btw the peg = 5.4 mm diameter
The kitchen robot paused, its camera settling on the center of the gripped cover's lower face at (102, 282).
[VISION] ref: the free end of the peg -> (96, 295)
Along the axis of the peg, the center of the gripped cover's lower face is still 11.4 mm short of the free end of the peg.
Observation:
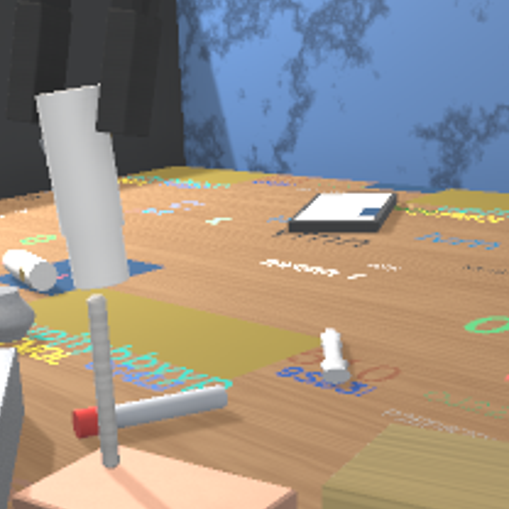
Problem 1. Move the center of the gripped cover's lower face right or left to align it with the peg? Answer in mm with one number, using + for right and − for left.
-1.9
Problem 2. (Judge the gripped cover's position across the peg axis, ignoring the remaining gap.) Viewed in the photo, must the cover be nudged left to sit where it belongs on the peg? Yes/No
Yes
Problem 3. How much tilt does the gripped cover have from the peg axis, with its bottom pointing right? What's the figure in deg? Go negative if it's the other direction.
+4.9
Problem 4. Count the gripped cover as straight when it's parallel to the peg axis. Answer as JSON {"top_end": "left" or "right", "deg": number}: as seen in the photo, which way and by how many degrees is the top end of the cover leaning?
{"top_end": "left", "deg": 4.9}
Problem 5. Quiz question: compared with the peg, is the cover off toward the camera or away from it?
Toward it
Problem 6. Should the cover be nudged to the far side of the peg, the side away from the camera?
Yes
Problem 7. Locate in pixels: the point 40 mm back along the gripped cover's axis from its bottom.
(74, 121)
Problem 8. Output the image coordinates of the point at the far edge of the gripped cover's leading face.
(101, 277)
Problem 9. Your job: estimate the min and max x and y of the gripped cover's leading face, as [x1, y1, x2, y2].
[74, 275, 129, 289]
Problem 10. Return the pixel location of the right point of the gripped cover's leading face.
(129, 277)
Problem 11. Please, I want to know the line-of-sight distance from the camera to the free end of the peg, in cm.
29.6 cm
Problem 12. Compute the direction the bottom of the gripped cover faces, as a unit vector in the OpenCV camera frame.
[0.16, 0.94, 0.30]
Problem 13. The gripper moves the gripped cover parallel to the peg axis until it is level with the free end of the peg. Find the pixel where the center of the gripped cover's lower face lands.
(105, 325)
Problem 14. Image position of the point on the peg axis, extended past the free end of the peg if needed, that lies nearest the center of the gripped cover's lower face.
(92, 256)
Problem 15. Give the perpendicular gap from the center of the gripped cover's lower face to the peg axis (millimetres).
31.4 mm
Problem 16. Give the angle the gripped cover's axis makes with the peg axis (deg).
5.4°
